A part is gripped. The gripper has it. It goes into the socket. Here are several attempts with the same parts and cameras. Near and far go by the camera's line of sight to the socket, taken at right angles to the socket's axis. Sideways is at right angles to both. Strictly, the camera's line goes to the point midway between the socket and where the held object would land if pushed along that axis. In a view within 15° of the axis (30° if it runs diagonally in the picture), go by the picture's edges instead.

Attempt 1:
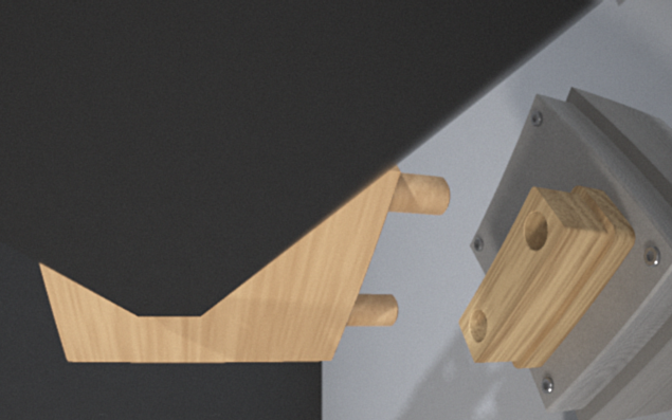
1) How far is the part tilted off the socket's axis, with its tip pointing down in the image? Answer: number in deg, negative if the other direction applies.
0
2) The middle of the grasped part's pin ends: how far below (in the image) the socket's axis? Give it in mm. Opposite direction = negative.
-4.3
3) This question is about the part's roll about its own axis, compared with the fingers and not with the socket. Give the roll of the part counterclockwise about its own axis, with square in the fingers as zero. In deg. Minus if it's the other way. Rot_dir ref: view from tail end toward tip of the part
20
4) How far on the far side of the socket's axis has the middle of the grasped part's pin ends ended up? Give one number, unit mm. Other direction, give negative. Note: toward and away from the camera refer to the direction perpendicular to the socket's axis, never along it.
-5.1
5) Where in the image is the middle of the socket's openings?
[505, 282]
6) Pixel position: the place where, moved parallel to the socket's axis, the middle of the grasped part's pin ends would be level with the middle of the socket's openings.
[518, 264]

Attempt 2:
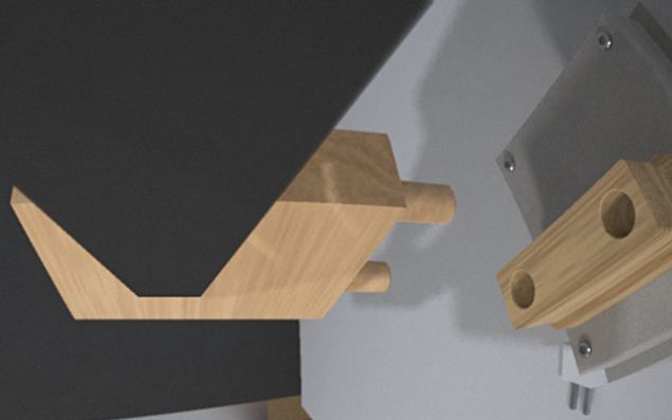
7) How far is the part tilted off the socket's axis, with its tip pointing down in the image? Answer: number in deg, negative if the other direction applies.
6
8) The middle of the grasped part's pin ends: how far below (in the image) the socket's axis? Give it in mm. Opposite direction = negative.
-4.6
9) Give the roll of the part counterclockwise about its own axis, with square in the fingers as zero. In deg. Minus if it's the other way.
0
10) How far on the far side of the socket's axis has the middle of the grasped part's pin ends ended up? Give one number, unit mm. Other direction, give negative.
20.0
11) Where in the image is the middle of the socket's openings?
[565, 255]
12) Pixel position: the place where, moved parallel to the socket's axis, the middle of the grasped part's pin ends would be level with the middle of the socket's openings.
[501, 238]

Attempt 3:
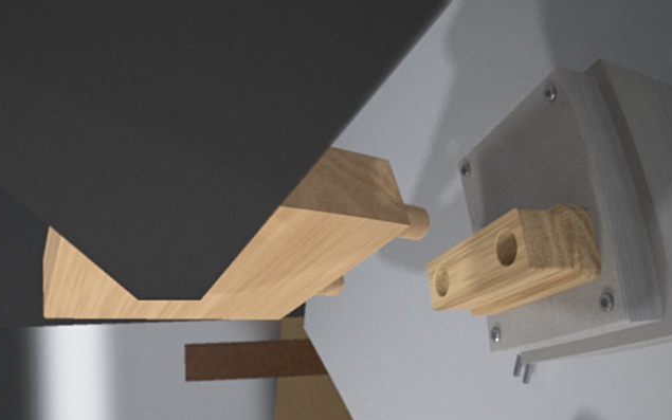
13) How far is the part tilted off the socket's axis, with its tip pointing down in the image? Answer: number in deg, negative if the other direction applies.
4
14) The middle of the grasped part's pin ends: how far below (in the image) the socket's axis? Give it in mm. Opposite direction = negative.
-2.7
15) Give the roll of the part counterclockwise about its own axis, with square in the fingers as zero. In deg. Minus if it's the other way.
1
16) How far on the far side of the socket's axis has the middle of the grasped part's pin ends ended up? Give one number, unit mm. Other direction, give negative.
0.8
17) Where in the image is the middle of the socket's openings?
[470, 266]
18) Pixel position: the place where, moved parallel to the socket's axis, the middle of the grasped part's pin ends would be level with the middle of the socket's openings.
[468, 255]

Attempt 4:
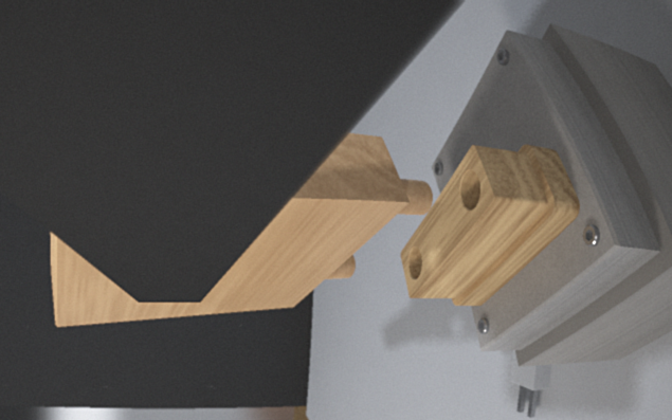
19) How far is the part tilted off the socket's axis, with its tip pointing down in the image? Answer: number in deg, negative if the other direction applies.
-1
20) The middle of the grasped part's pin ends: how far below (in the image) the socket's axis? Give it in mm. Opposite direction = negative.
1.5
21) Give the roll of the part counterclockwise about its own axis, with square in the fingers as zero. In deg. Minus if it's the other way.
1
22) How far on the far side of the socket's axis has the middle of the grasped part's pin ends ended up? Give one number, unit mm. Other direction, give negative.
2.3
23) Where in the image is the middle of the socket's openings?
[439, 230]
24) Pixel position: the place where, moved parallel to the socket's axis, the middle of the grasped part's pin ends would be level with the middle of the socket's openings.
[435, 236]

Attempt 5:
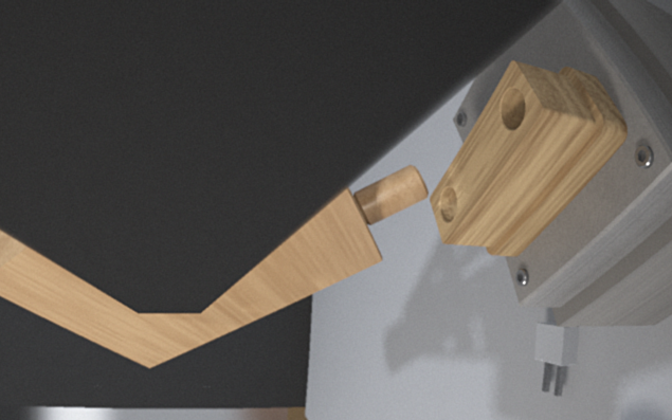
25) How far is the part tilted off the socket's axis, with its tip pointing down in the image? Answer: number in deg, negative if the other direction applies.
-32
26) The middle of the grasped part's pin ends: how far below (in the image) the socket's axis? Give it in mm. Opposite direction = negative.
-4.7
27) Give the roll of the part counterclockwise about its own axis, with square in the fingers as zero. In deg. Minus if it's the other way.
5
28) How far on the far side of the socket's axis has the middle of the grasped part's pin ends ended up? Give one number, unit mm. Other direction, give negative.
-14.7
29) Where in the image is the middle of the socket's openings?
[477, 160]
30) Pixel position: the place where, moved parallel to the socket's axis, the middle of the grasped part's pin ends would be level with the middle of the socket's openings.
[520, 144]

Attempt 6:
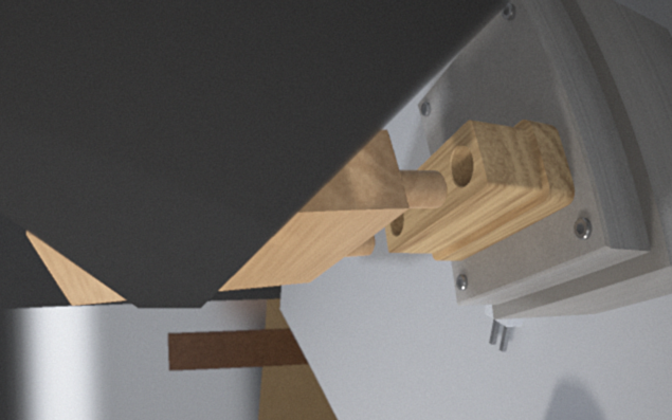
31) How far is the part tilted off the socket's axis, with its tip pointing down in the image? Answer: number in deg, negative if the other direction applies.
-3
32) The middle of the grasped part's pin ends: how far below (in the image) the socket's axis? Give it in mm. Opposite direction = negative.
5.2
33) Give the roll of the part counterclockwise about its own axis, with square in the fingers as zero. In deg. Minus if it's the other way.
-10
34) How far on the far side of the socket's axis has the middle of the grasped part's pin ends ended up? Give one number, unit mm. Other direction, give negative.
-1.8
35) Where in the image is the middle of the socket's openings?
[425, 195]
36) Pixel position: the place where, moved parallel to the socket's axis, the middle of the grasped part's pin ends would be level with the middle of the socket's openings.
[428, 218]

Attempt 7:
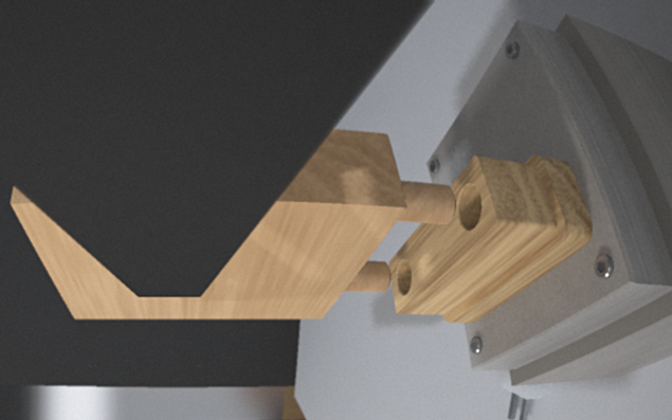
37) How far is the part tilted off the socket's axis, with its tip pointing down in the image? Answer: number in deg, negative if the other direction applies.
0
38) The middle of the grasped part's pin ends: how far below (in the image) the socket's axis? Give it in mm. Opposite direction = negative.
0.0
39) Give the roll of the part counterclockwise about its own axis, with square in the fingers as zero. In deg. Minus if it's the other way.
0
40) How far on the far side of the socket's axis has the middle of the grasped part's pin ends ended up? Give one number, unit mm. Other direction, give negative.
0.0
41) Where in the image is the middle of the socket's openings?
[432, 246]
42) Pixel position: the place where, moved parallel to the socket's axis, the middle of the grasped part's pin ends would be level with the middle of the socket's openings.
[432, 246]
